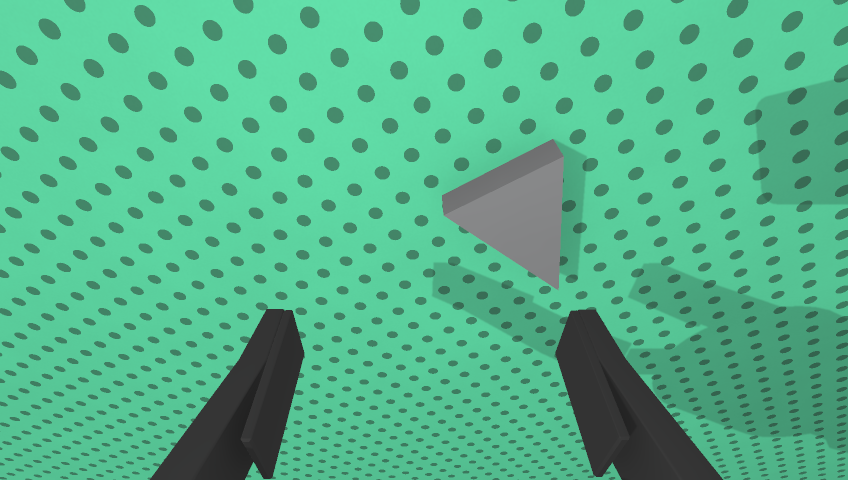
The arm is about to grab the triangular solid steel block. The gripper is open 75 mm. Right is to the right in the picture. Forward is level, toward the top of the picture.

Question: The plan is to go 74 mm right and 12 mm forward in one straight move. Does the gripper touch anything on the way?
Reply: No
